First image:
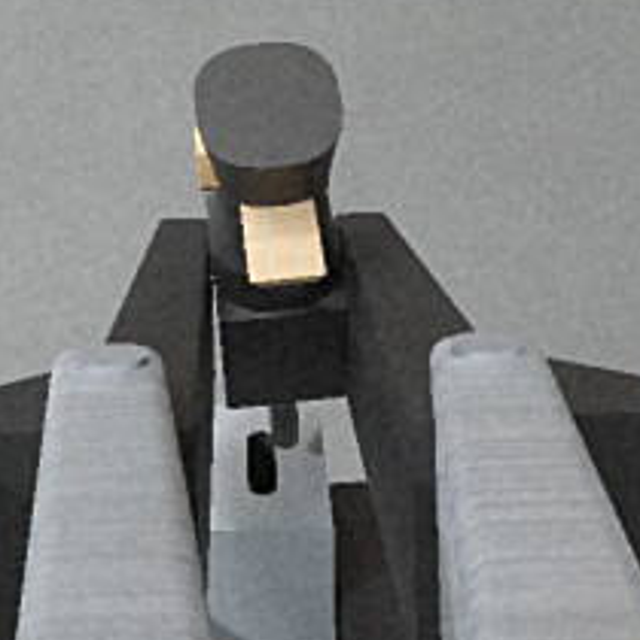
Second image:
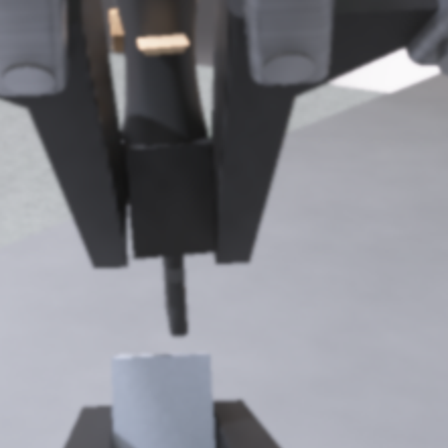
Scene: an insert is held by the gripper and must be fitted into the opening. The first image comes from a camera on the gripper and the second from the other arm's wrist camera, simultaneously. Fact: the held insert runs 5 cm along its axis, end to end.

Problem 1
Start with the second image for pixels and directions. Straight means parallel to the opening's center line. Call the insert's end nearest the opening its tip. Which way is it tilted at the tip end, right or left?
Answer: right
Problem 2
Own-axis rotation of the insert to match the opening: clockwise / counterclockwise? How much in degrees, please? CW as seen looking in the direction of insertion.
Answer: 4 degrees clockwise
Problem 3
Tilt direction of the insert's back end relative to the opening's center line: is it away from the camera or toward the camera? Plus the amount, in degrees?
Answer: 27 degrees toward
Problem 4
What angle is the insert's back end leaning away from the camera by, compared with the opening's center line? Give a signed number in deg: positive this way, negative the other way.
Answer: -27
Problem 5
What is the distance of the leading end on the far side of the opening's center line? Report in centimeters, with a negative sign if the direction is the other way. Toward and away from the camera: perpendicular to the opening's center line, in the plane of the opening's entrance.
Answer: +0.32
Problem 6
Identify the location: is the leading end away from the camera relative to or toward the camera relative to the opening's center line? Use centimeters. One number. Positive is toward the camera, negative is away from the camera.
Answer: -0.32
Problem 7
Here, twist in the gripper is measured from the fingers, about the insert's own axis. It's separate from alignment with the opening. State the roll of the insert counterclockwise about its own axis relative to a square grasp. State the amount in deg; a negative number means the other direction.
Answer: +4
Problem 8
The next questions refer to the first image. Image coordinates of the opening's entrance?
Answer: (261, 462)
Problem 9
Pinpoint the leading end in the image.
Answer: (280, 405)
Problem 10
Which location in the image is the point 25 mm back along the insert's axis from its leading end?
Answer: (275, 274)
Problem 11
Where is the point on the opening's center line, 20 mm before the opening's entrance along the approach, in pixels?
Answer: (256, 295)
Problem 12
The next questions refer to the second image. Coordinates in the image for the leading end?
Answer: (177, 322)
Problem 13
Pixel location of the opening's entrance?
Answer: (162, 354)
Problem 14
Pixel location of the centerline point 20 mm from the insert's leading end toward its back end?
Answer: (168, 195)
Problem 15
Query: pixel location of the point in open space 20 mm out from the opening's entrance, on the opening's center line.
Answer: (157, 219)
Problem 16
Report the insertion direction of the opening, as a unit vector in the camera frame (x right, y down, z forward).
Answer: [0.04, 0.99, -0.13]
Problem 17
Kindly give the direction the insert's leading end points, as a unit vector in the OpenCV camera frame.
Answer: [0.07, 0.94, 0.34]
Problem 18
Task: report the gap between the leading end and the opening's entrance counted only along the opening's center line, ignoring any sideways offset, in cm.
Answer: 0.47
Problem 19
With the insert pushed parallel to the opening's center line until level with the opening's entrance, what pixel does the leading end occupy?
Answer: (178, 354)
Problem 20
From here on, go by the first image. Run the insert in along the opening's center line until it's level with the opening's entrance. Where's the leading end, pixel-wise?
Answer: (281, 442)
